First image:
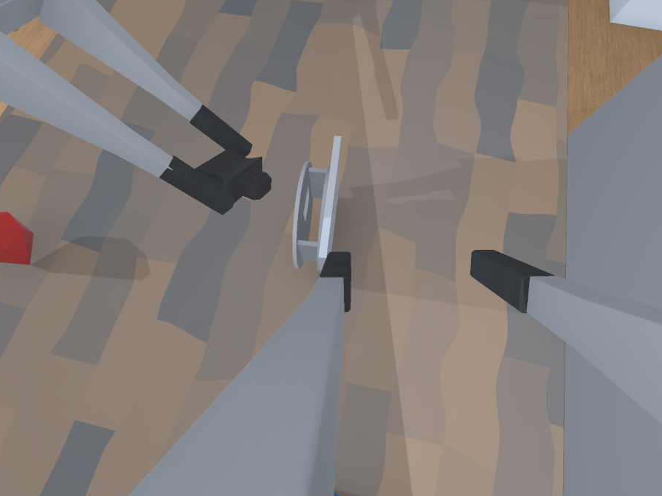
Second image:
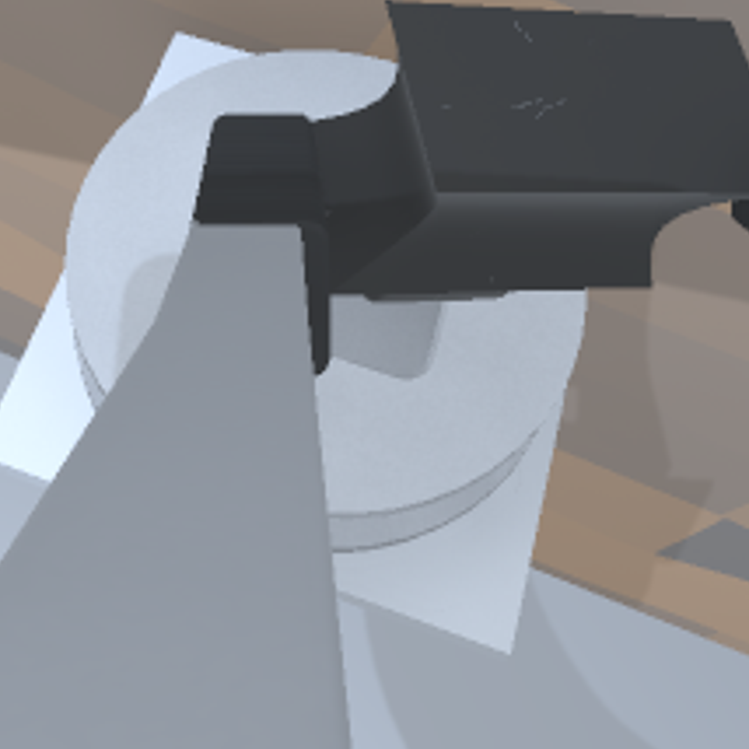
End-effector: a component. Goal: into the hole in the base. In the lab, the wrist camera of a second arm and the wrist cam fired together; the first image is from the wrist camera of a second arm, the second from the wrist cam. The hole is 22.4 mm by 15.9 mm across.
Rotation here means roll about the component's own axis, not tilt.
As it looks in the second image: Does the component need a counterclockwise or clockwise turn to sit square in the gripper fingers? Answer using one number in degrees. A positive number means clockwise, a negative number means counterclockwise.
10.4
